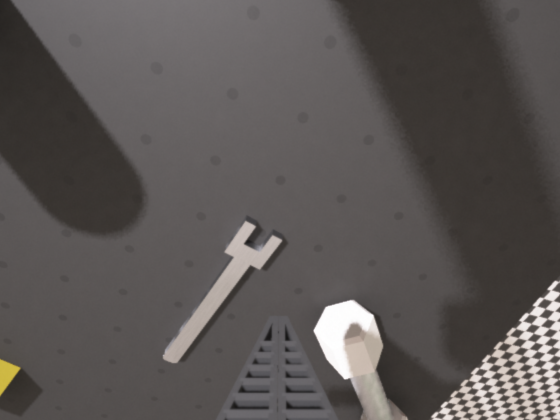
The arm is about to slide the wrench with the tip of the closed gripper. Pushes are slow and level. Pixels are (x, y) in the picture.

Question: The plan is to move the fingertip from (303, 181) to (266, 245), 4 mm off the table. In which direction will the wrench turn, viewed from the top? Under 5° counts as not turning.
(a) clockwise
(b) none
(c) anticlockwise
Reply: b
